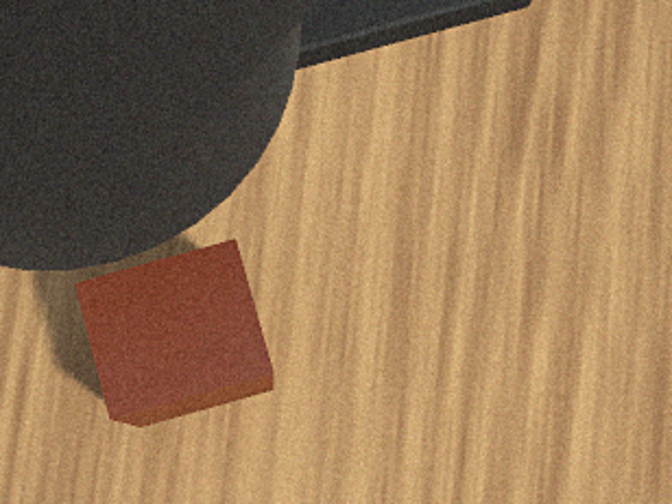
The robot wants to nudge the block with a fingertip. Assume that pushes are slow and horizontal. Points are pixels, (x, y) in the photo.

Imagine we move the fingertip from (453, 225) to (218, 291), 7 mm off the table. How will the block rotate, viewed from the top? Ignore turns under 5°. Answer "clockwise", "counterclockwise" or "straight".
counterclockwise
